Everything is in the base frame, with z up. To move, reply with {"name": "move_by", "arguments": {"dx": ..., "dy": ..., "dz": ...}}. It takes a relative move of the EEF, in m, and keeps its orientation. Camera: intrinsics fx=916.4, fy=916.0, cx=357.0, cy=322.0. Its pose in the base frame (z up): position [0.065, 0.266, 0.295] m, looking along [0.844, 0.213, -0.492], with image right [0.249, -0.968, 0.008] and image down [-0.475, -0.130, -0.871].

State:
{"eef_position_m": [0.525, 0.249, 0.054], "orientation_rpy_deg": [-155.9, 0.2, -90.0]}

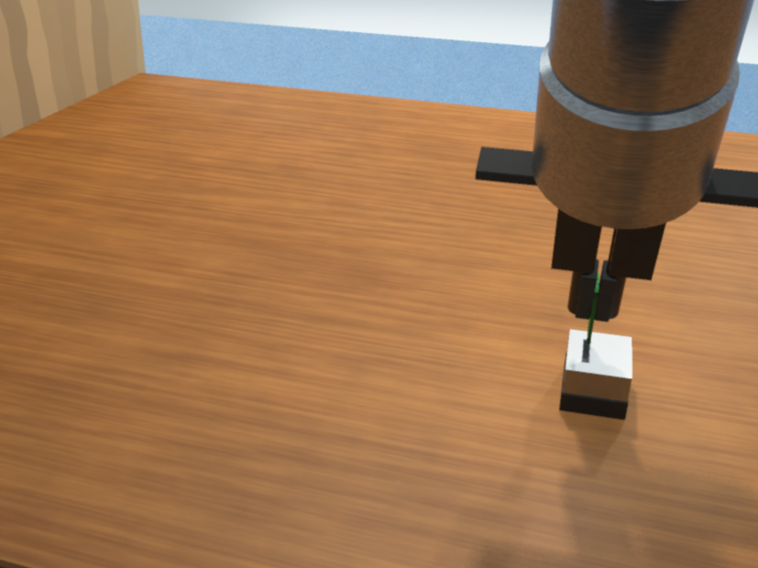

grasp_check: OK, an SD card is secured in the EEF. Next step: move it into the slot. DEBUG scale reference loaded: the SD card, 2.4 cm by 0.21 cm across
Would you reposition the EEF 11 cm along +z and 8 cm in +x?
{"name": "move_by", "arguments": {"dx": 0.080, "dy": 0.000, "dz": 0.110}}
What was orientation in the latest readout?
[-155.9, 0.2, -90.0]
